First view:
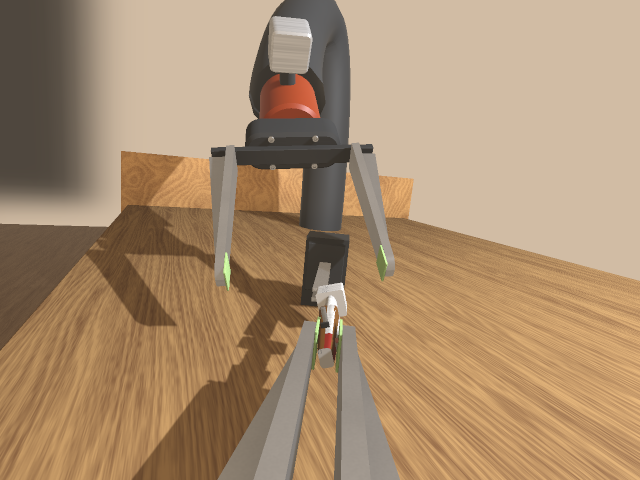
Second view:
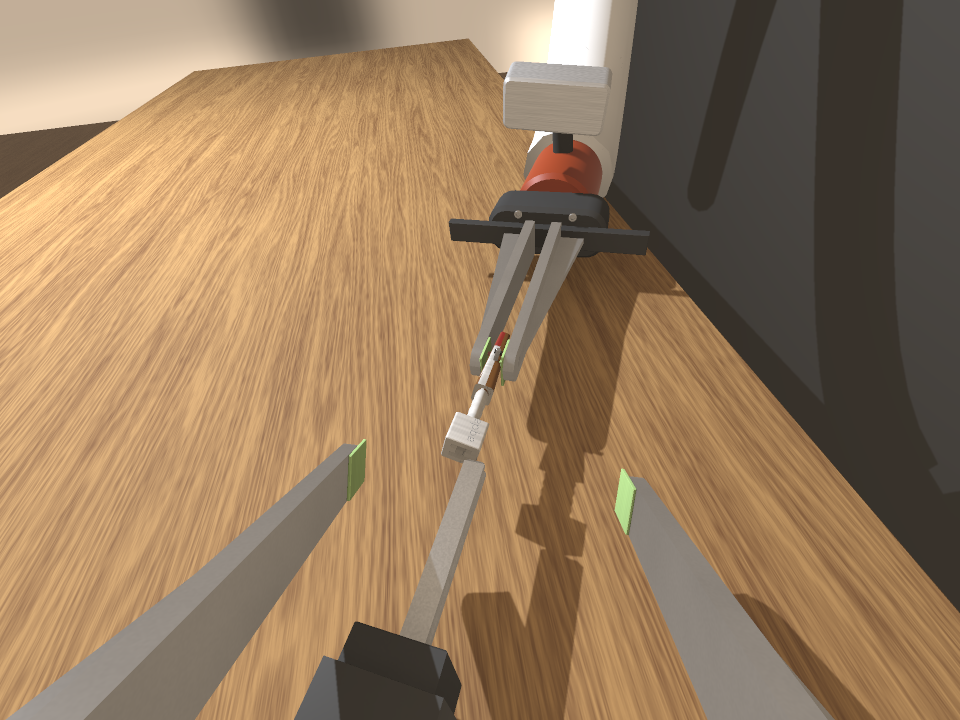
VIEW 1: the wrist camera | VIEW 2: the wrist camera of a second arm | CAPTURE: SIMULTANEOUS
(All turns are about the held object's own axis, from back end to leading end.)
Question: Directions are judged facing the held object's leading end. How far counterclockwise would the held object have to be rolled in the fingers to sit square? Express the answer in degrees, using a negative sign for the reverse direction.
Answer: +17
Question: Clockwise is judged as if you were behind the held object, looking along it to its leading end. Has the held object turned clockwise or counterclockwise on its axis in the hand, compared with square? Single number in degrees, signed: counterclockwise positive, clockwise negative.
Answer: +17
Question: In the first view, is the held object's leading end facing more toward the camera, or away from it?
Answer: Away
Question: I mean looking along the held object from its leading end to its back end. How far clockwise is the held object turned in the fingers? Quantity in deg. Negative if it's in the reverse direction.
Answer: +17
